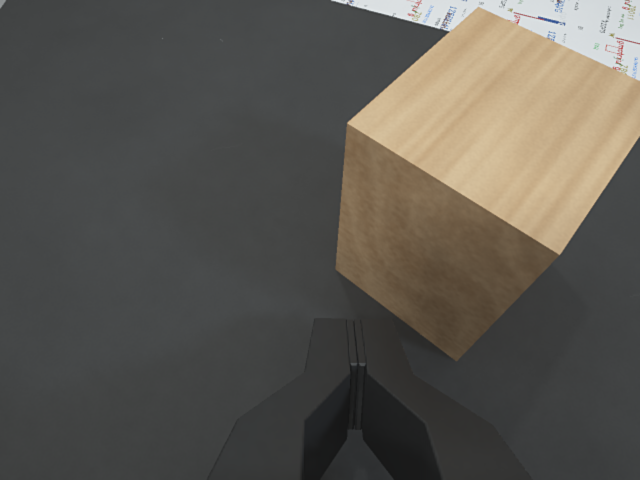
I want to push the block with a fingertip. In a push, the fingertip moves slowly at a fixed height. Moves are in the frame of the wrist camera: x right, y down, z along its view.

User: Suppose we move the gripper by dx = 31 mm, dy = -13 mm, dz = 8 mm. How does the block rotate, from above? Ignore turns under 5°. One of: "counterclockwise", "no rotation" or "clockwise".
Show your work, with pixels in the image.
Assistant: The push goes from (351, 349) to (443, 304).
In the image, it goes mostly right.
The center of mass is at (466, 200). Projected to the push's height, it's at (449, 234).
The push's line passes below the center of mass.
Pushing right, below the center of mass, turns it counterclockwise.
Answer: counterclockwise

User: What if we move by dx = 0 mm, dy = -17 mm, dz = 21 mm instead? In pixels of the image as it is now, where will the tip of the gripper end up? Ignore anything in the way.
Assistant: (347, 288)
